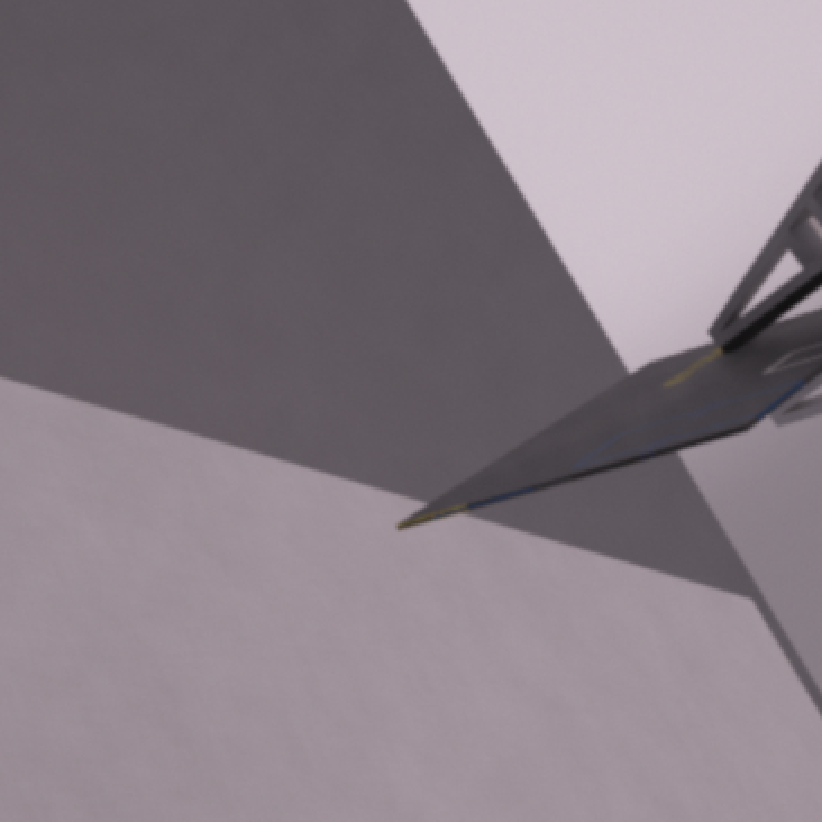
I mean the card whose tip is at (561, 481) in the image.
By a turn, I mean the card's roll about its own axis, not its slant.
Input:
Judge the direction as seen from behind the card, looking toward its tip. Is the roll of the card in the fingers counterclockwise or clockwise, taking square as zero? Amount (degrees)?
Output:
18° counterclockwise
